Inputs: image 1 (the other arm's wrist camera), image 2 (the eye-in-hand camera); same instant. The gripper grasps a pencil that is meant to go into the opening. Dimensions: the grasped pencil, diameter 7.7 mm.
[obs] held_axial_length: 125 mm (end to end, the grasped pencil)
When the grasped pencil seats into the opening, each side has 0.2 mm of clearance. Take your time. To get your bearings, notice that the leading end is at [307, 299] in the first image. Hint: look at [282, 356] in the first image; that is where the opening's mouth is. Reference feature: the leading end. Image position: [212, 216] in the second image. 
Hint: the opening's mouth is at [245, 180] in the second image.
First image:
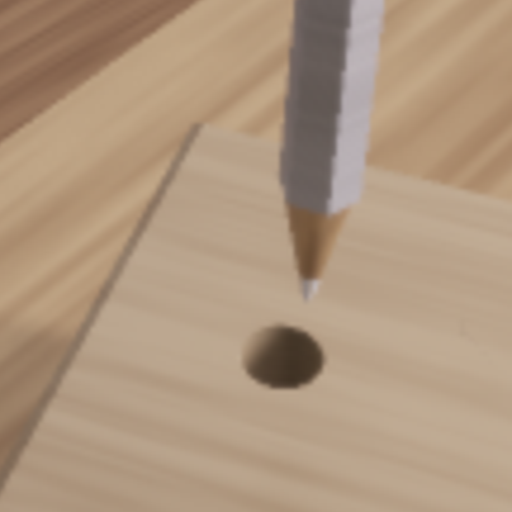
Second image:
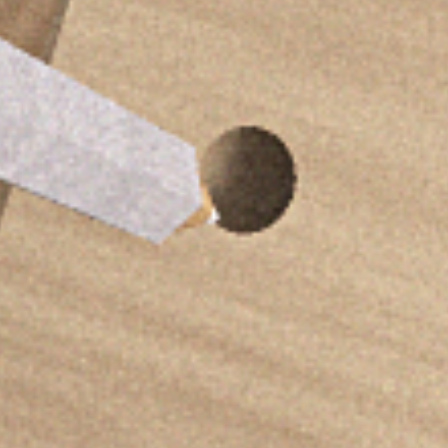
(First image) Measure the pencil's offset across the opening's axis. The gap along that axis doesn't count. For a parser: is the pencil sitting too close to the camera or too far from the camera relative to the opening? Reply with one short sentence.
It is too close to the camera.
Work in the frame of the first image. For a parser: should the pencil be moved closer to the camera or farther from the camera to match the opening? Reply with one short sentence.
It should be moved farther from the camera.
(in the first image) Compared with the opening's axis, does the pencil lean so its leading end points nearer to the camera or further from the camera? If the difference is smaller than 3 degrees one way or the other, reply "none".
Nearer
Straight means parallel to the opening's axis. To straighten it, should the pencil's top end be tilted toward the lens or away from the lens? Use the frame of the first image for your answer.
Toward the lens, 5 degrees.
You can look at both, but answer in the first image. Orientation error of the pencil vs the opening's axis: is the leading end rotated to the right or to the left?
Left
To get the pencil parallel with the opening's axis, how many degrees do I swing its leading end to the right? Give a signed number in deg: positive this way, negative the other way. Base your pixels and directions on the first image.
+3
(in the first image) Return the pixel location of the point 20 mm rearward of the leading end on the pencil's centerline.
[325, 125]
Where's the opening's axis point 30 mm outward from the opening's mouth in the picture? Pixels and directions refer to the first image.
[291, 124]
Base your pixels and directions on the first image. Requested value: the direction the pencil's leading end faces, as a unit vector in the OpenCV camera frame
[-0.03, 0.88, 0.47]
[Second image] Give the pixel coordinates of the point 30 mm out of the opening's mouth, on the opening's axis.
[84, 142]
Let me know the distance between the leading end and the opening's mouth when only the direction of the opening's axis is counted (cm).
1.18
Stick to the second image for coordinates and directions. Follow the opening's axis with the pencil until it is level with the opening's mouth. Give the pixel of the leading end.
[268, 226]
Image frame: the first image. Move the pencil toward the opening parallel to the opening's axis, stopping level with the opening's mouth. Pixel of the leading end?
[302, 386]
